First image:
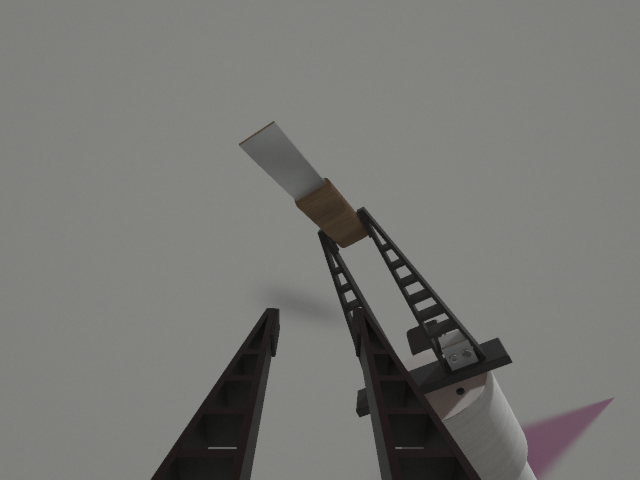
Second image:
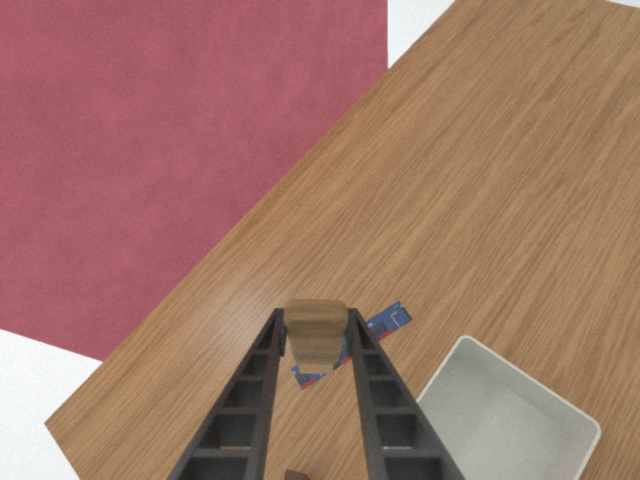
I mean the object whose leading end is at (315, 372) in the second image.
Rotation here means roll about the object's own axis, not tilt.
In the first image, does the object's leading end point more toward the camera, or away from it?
Toward
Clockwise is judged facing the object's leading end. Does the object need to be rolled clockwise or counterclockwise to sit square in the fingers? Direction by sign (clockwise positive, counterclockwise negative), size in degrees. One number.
+1.9
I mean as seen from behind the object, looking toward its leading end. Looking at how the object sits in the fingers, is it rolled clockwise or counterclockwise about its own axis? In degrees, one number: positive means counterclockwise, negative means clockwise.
-1.9
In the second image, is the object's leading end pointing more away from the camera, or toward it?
Away
